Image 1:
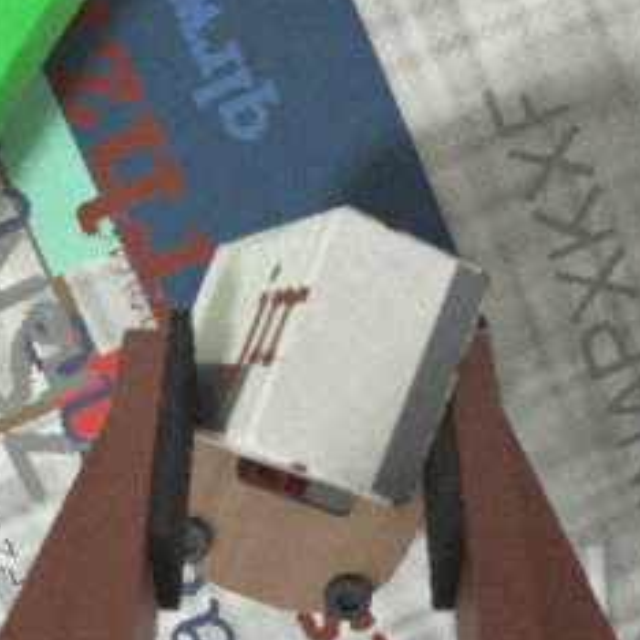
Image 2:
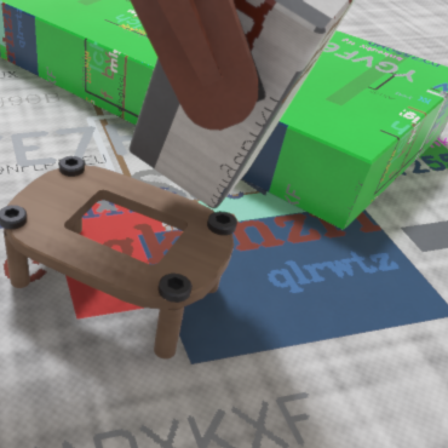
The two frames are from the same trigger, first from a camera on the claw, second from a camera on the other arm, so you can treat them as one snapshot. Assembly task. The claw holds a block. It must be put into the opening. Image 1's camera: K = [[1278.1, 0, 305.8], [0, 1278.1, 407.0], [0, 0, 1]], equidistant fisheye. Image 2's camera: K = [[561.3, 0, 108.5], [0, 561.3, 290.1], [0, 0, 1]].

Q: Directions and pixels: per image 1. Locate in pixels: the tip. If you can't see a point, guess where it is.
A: (245, 354)

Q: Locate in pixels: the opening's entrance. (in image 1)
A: (323, 420)

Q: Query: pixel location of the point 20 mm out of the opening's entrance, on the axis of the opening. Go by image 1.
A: (332, 465)

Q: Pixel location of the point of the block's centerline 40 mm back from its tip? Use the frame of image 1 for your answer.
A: (356, 357)

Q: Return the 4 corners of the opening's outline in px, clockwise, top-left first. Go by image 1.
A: (296, 316), (416, 362), (348, 520), (231, 478)

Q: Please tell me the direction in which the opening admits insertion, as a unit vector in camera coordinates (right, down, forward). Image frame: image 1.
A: [-0.04, -0.26, 0.97]

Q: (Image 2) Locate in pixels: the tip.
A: (189, 159)

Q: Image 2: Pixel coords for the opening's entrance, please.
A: (126, 224)

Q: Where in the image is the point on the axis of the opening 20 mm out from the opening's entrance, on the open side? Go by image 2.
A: (131, 146)

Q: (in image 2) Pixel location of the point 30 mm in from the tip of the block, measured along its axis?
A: (242, 47)

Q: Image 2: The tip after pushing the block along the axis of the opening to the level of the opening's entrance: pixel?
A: (182, 203)

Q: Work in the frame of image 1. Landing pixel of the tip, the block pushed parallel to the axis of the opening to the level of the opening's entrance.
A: (245, 334)

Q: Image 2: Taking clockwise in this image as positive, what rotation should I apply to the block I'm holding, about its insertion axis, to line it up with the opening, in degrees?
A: -3°

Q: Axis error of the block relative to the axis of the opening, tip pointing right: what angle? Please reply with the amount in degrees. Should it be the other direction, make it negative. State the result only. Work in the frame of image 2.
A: -11

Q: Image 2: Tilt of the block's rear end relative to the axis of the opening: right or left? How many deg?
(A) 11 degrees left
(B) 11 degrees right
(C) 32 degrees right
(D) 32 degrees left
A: B

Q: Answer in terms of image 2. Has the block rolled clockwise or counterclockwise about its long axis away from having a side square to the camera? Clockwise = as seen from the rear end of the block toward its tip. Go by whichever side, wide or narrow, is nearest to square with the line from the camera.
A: Clockwise

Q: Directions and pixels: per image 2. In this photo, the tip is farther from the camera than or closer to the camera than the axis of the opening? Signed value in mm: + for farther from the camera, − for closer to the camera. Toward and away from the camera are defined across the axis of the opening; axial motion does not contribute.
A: 9.7

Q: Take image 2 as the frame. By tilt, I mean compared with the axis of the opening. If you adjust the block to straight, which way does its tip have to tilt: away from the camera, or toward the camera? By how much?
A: Toward the camera, 16 degrees

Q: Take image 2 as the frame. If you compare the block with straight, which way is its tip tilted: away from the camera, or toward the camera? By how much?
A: Away from the camera, 16 degrees

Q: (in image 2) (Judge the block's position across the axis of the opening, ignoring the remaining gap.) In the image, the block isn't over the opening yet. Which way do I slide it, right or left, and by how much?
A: Left, 12.3 mm

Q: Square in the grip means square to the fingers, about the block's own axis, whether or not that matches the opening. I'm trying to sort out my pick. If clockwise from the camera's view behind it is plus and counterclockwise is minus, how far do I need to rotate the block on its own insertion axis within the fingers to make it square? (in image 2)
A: -22°

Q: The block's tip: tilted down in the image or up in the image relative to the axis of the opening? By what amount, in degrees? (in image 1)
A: Down, 11 degrees

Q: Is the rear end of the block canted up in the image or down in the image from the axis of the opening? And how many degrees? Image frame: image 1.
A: Up, 11 degrees
